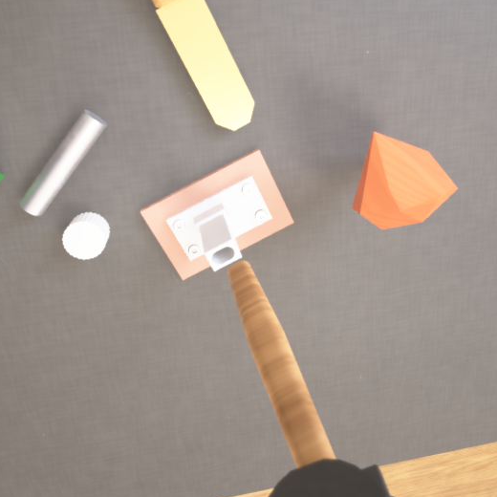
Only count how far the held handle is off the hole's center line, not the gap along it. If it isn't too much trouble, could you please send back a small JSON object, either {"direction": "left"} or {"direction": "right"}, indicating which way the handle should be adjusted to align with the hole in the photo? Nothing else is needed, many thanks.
{"direction": "left"}

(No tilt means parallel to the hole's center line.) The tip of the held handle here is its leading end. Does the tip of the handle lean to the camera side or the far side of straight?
It leans to the far side, by 9°.

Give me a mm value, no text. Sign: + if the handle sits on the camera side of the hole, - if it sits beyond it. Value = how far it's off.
1.4

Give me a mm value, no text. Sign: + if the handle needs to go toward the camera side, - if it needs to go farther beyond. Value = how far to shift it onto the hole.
-1.4

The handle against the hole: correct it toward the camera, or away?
away
